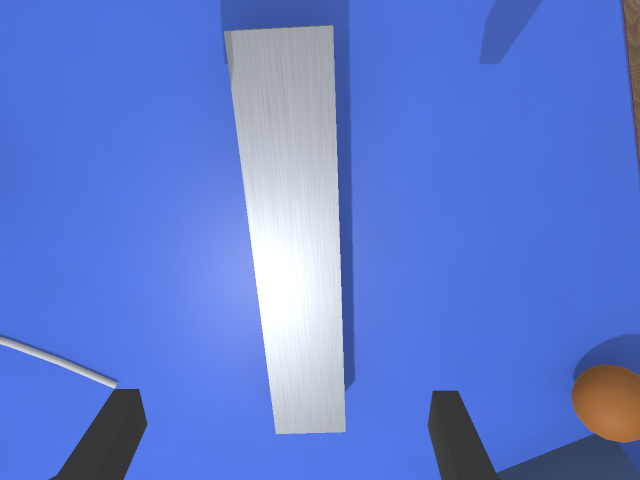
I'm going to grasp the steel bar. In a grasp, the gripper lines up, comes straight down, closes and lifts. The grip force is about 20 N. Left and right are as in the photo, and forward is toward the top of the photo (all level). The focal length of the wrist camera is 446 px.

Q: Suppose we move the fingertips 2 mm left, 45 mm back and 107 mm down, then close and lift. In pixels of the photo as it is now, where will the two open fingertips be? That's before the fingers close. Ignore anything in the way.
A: (226, 314) and (375, 315)

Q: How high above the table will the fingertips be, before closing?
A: 11 mm

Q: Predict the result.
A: It swings in the fingers, since they grip too far from its center of mass.

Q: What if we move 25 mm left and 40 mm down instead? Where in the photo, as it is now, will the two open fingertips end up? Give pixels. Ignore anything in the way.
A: (115, 319) and (336, 320)

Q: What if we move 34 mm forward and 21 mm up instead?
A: (77, 367) and (470, 369)

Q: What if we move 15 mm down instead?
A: (160, 368) and (419, 369)
